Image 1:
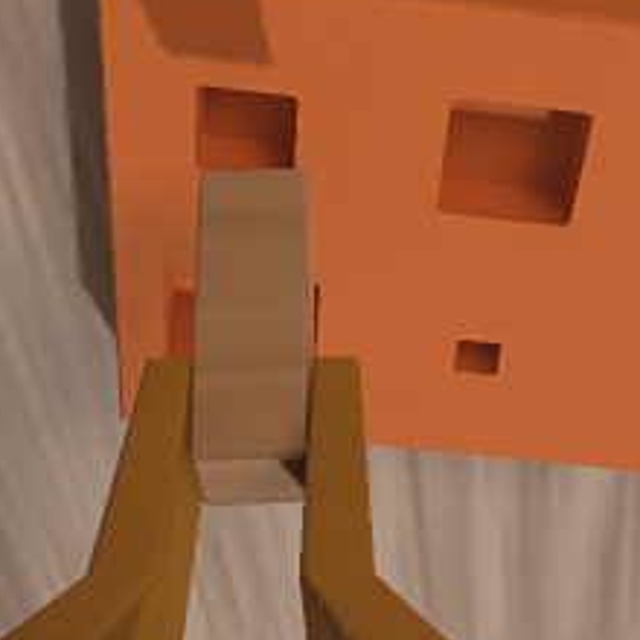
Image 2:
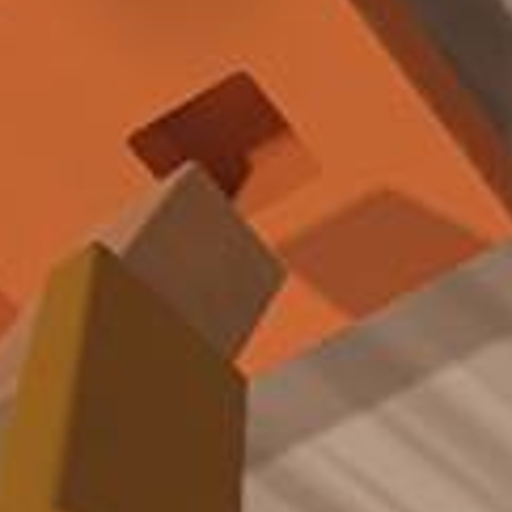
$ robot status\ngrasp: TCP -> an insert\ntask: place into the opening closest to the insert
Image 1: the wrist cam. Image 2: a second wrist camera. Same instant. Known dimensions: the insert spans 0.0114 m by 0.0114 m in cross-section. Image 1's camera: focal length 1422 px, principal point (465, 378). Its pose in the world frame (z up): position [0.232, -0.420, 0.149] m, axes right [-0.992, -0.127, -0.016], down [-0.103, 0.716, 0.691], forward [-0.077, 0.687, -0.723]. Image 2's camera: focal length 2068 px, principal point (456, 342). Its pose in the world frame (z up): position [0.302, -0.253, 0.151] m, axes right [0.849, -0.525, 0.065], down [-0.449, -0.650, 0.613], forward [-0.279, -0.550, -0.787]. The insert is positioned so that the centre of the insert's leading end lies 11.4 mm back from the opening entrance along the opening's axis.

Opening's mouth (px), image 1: (245, 133)
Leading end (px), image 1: (257, 198)
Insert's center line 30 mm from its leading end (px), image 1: (255, 442)
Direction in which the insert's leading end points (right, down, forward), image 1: [-0.06, -0.87, 0.49]
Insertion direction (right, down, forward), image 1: [0.02, -0.69, 0.72]
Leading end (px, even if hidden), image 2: (189, 252)
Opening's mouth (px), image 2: (226, 156)
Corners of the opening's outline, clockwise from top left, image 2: (122, 139), (243, 67), (328, 172), (209, 239)
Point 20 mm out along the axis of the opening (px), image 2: (220, 306)
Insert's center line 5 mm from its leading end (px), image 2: (169, 280)
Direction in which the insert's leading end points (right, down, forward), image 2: [0.18, -0.45, 0.87]
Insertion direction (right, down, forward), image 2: [-0.07, -0.61, 0.79]
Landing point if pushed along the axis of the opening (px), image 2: (194, 169)
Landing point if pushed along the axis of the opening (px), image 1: (269, 139)
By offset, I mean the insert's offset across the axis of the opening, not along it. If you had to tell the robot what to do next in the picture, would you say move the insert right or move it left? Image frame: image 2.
I'd say move it right.
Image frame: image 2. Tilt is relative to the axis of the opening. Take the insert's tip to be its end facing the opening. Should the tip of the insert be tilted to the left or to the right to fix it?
The tip should be tilted to the left.
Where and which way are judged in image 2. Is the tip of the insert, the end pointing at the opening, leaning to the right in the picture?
Yes
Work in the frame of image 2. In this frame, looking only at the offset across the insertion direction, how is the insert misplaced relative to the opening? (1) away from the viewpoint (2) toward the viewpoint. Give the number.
1
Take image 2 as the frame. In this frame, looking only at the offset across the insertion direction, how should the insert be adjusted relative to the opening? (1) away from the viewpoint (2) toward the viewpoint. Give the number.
2
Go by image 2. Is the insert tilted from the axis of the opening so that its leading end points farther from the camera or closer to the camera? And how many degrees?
Farther, 9 degrees
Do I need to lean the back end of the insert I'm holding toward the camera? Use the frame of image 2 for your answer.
No.
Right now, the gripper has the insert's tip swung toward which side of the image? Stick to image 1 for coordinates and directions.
Left
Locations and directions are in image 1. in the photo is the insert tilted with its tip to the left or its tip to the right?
left
